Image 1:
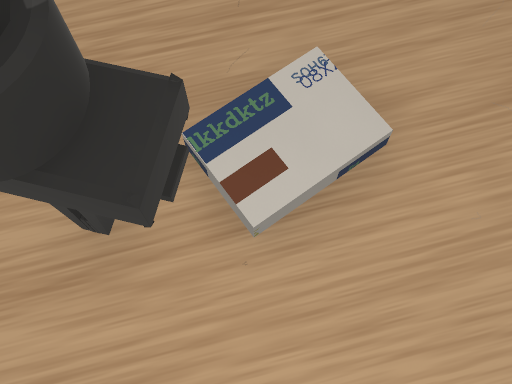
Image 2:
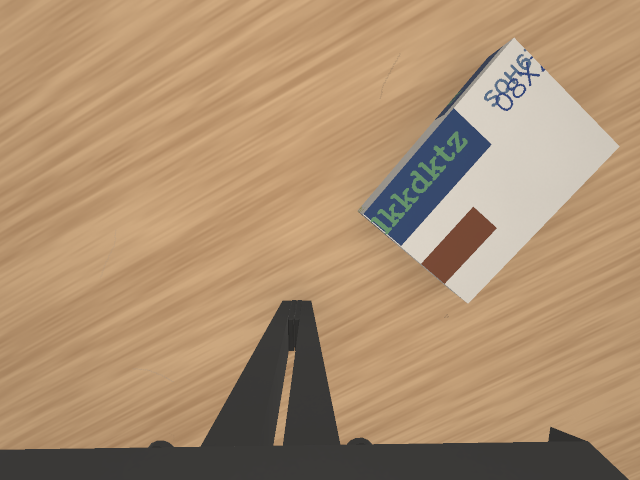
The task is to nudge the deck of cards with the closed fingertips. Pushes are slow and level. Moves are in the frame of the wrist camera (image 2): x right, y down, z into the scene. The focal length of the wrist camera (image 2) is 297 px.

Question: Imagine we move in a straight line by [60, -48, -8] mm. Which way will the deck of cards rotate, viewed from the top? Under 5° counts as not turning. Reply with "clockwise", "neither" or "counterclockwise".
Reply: neither

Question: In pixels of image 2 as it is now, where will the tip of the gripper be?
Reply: [425, 215]

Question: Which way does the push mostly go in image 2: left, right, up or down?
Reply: right

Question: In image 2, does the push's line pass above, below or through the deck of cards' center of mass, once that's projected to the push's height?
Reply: Through it

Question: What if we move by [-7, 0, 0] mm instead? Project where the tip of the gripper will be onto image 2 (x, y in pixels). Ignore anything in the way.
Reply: [282, 314]
